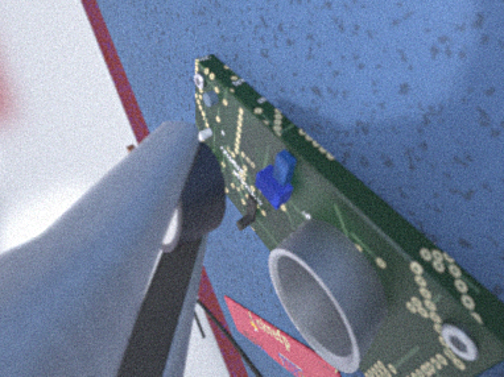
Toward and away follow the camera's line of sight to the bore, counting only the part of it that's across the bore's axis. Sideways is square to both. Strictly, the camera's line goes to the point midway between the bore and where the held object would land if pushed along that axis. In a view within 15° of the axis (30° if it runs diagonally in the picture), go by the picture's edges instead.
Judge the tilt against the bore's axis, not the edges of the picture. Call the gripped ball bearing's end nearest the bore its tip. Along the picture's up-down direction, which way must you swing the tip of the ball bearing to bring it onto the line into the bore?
Upward
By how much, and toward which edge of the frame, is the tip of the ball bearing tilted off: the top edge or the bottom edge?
6.7° toward the bottom edge
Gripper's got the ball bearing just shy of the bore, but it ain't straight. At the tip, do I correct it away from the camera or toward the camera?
Toward
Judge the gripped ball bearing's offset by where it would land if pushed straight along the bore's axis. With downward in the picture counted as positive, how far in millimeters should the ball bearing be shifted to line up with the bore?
+34.8 mm
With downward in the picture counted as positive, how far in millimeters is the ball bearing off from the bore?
-34.8 mm
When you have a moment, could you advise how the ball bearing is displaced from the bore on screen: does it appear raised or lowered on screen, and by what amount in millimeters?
Raised, 34.8 mm
